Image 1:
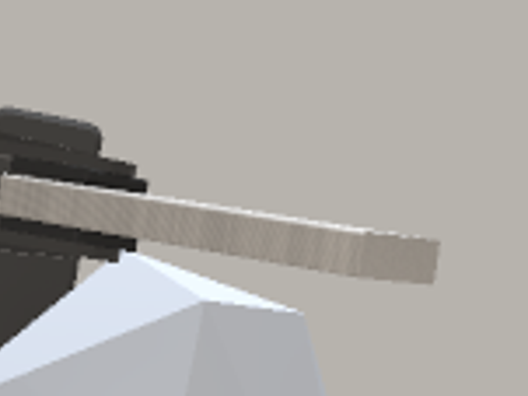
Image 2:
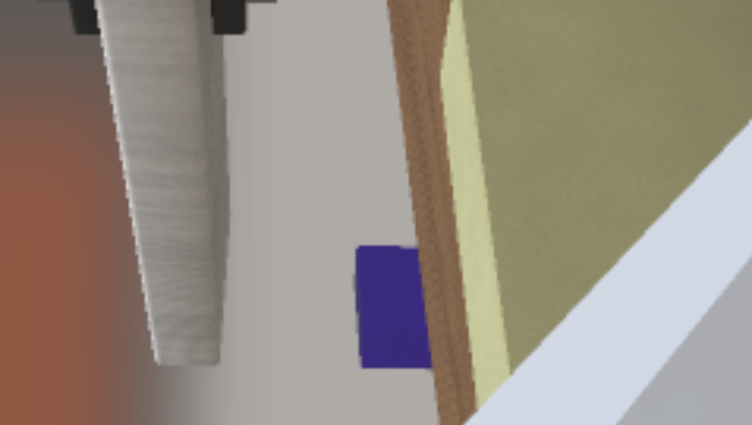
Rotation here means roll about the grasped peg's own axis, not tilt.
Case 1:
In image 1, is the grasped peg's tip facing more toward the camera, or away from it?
Toward
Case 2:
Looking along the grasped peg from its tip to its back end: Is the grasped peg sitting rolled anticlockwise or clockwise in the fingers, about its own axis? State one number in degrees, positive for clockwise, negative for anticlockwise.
-3
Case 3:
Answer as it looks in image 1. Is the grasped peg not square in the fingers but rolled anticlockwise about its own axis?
Yes
